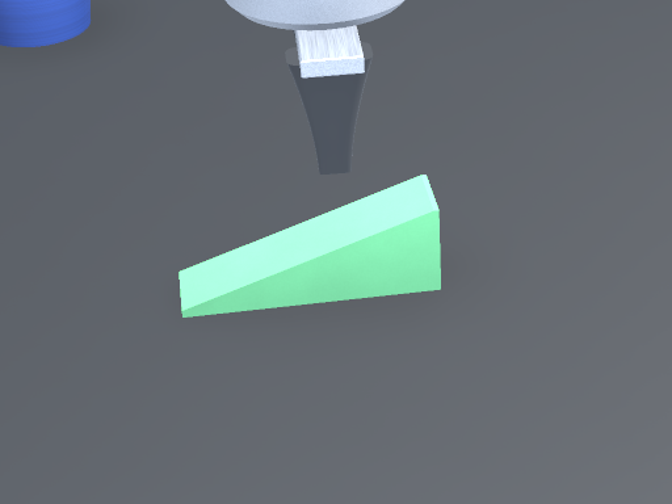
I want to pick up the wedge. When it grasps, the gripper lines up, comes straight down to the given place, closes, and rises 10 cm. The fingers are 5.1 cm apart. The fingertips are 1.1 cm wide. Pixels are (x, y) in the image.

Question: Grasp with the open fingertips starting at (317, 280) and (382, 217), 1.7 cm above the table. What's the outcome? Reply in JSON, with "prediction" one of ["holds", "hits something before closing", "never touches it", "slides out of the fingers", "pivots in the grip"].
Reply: {"prediction": "hits something before closing"}
